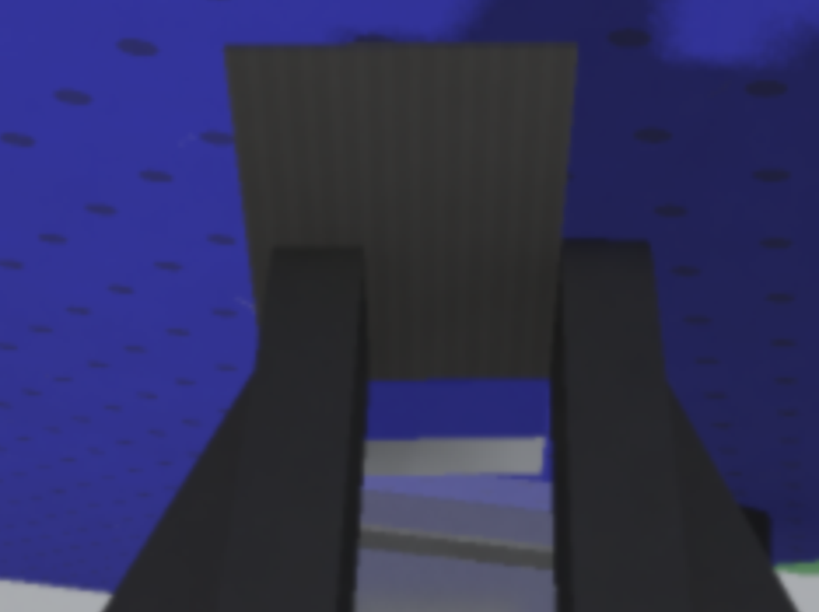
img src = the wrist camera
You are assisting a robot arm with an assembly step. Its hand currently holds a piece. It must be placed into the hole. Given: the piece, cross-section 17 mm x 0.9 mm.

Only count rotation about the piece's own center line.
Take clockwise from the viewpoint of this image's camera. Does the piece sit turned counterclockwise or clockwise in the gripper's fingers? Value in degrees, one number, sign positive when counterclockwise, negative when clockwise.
2
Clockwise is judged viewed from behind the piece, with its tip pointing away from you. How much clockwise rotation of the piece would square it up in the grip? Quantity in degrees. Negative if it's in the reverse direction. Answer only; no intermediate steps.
2
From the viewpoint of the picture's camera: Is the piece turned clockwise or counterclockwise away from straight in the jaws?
counterclockwise
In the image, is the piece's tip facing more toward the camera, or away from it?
away
